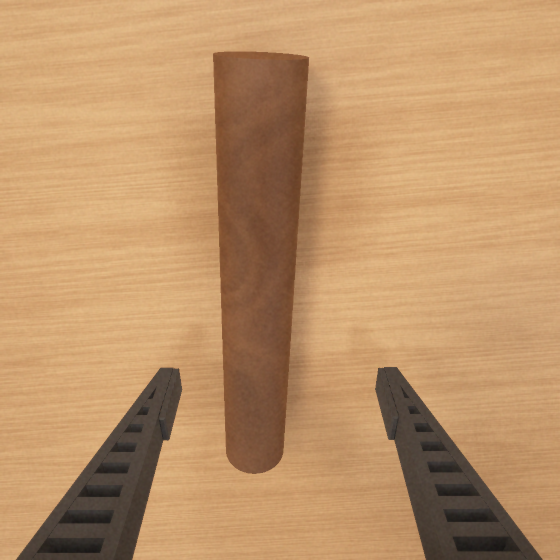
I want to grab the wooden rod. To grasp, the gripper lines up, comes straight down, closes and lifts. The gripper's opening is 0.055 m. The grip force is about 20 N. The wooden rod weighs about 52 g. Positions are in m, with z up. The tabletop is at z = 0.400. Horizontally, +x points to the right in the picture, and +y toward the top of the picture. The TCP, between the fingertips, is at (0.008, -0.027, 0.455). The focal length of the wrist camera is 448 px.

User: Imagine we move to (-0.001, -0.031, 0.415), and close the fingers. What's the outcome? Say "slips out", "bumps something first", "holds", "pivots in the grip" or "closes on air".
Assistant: holds

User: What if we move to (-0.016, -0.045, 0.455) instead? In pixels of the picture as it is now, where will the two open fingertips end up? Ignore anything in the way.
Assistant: (105, 422) and (288, 421)

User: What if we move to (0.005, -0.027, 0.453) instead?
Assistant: (170, 372) and (363, 372)

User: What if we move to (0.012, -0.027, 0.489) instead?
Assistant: (167, 486) and (421, 485)

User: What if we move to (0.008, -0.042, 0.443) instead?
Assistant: (193, 384) and (363, 384)

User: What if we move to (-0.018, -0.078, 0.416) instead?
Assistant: (150, 404) and (282, 404)

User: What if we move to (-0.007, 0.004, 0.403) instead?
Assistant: (154, 206) and (312, 205)

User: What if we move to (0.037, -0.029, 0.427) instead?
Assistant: (281, 323) and (443, 323)
